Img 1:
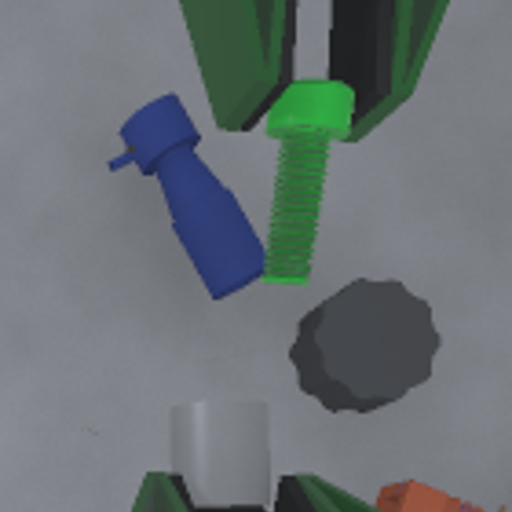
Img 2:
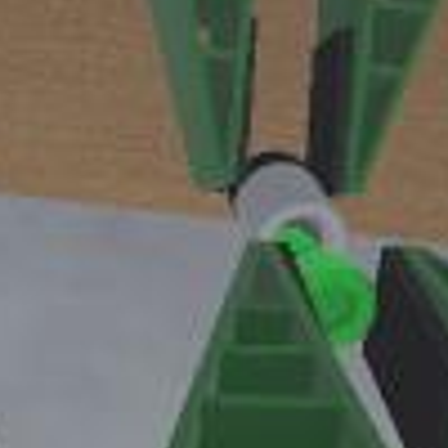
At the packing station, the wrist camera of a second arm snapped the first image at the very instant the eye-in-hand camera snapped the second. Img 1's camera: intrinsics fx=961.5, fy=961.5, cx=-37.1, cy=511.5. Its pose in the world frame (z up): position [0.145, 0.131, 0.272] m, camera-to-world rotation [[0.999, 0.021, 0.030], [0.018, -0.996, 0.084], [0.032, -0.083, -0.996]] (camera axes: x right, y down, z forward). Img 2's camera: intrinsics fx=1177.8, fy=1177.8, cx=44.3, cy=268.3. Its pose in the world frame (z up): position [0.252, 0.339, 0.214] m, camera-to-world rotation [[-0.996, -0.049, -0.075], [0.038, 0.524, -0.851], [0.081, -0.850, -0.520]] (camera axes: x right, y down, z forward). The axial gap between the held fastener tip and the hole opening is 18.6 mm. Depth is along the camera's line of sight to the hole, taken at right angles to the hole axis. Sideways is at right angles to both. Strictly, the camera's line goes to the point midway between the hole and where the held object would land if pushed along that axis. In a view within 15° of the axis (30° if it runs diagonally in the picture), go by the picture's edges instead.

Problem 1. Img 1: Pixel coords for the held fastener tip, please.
(285, 283)
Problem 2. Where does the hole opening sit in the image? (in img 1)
(218, 406)
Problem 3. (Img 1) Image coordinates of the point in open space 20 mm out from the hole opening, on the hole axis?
(215, 288)
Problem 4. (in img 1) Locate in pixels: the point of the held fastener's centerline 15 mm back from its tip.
(299, 185)
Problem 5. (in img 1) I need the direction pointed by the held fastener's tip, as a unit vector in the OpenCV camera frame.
[-0.08, 0.98, 0.19]
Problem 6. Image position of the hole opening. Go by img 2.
(301, 244)
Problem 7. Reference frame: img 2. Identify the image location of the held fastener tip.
(288, 251)
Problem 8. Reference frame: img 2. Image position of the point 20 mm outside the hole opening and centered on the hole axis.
(334, 302)
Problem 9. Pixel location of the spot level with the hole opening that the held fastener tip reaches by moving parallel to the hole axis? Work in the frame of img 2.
(260, 199)
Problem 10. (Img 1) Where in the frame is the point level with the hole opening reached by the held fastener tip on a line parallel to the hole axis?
(288, 398)
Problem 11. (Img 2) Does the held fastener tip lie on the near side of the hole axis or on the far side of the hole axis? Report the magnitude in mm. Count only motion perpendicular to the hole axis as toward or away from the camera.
11.8 mm to the near side
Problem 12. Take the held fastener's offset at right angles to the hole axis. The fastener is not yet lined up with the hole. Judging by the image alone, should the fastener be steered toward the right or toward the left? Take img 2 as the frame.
Toward the right
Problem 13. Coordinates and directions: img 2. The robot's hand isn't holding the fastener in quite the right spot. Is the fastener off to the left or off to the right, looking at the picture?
It's off to the left.
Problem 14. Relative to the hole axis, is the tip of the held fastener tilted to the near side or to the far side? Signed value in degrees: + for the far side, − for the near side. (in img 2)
14
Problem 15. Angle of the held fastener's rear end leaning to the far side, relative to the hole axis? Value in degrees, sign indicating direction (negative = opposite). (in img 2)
-14
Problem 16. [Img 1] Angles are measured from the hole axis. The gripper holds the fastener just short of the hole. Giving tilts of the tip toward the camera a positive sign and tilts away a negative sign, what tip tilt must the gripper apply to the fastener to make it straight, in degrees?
+11°
